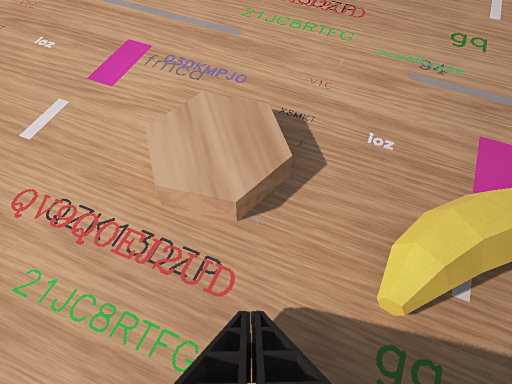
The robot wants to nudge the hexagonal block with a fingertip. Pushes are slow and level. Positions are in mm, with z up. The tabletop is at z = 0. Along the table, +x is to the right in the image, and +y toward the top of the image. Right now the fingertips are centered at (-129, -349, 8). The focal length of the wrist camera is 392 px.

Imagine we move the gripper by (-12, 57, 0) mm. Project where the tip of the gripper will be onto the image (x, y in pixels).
(223, 192)

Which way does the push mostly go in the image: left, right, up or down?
up

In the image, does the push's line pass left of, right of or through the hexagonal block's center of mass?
Through it

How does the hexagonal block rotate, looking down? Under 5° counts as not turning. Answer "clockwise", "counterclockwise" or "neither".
neither
